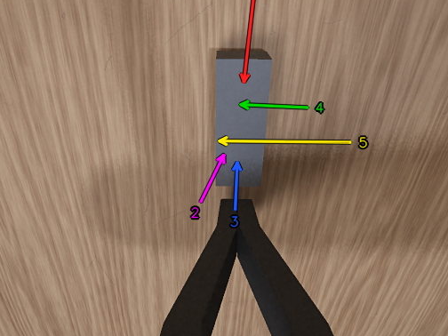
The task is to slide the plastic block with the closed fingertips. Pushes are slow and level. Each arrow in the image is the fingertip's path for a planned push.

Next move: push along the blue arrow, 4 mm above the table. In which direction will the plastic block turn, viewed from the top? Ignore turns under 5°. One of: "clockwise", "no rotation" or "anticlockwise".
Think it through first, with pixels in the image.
The push goes from [235, 209] to [237, 162].
In the image, it goes mostly up.
The center of mass is at [239, 122].
The push's line passes through the center of mass.
Pushing up, through the center of mass, slides it with almost no turn.
Answer: no rotation
